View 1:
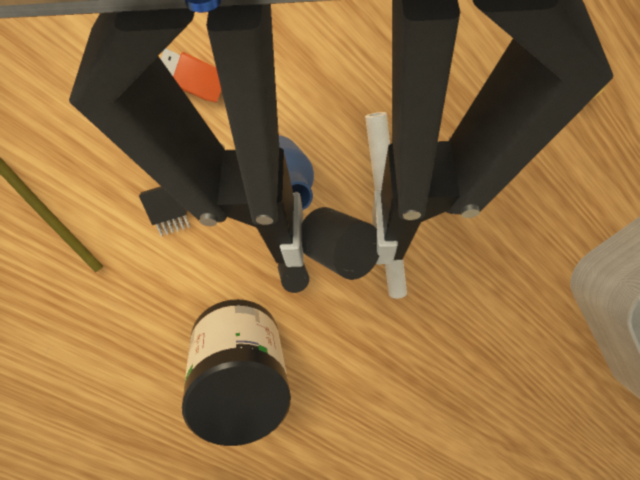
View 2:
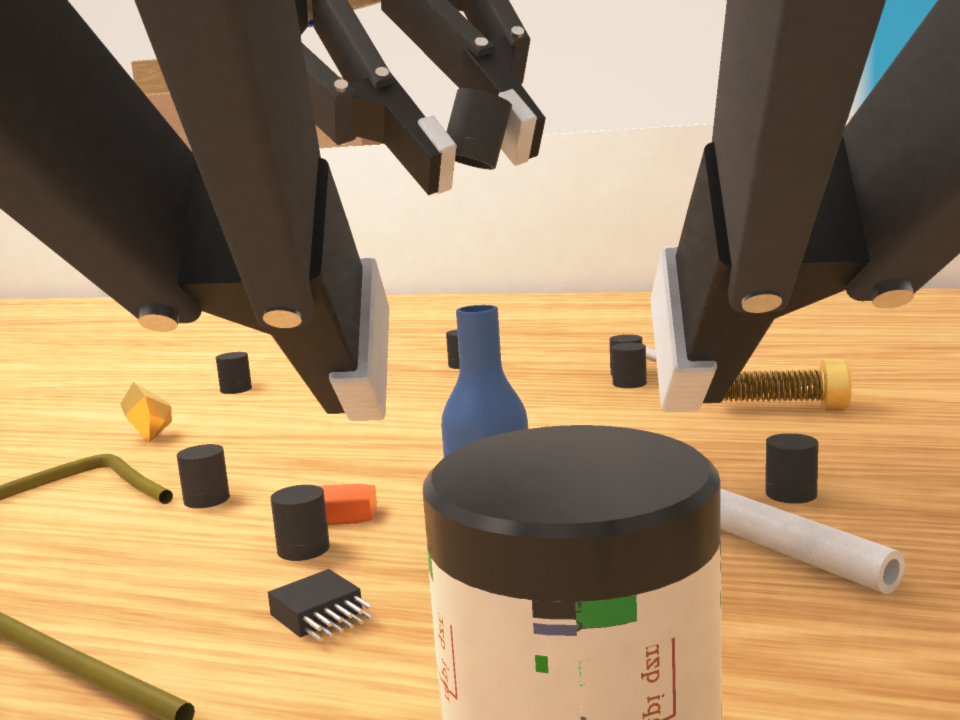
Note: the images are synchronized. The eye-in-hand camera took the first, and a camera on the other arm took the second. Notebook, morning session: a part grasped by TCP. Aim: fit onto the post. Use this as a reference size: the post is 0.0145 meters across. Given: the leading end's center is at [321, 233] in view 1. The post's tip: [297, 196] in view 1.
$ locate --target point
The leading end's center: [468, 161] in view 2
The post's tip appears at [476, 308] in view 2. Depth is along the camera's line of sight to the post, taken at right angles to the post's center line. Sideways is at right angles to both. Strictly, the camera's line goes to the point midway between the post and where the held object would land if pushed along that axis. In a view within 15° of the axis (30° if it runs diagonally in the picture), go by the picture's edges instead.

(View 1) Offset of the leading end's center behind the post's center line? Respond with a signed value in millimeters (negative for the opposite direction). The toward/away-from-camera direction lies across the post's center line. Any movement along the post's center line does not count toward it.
0
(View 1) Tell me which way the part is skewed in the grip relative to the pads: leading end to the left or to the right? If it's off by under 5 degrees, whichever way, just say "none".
left
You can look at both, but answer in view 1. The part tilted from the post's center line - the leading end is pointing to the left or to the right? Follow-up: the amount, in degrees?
left, 20 degrees
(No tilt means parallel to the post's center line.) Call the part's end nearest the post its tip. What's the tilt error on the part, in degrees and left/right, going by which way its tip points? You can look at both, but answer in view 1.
20° left
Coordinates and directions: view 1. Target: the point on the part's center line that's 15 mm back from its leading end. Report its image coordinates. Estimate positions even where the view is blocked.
[346, 245]
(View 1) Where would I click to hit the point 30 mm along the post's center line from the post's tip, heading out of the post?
[309, 217]
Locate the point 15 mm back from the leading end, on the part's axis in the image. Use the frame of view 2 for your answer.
[479, 117]
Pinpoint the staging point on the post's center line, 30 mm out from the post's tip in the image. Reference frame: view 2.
[470, 220]
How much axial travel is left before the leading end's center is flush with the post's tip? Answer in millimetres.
49 mm
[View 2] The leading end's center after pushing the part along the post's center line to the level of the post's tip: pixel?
[477, 307]
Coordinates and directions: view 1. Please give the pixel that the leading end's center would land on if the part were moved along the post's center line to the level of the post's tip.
[299, 194]
